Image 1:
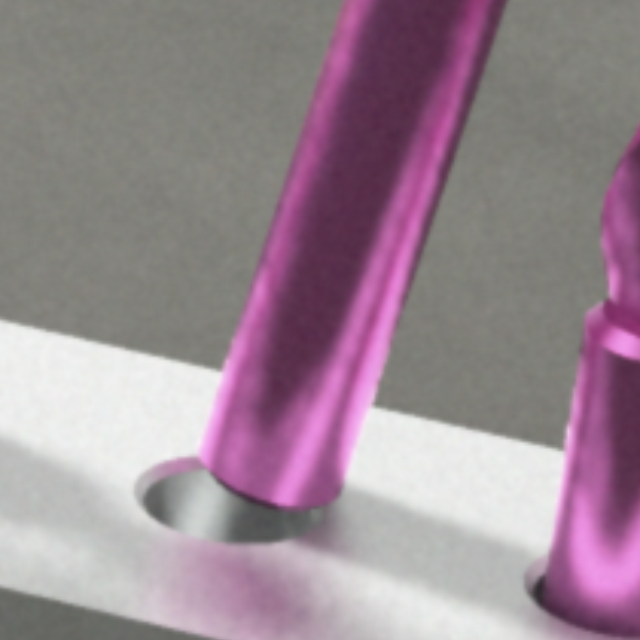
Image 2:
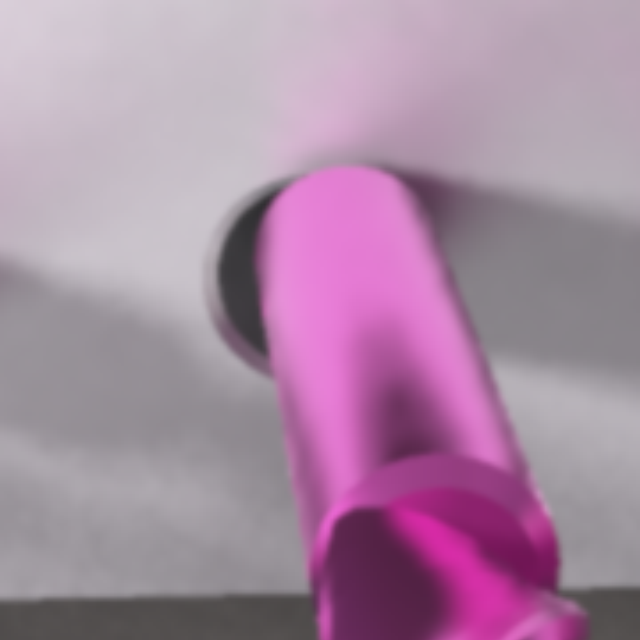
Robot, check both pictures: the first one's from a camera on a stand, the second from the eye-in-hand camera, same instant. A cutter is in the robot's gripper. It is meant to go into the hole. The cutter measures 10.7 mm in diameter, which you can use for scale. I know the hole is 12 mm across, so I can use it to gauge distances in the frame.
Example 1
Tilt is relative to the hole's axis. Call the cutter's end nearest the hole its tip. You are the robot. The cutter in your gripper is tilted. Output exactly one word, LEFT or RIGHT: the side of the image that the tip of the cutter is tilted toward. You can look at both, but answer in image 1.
LEFT

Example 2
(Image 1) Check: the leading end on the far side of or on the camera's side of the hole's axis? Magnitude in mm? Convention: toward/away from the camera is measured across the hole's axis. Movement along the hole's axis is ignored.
far side, 1.9 mm
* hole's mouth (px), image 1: (229,499)
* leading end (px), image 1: (266,480)
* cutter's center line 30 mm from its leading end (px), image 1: (390,105)
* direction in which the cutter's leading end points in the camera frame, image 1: [-0.26, 0.85, 0.46]
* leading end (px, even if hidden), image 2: (345,249)
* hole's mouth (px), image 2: (316,283)
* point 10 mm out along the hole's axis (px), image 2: (300,348)
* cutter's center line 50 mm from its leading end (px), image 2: (445,605)
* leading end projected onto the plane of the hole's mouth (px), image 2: (346,244)
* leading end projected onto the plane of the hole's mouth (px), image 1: (264,491)

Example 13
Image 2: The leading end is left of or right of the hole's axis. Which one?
right
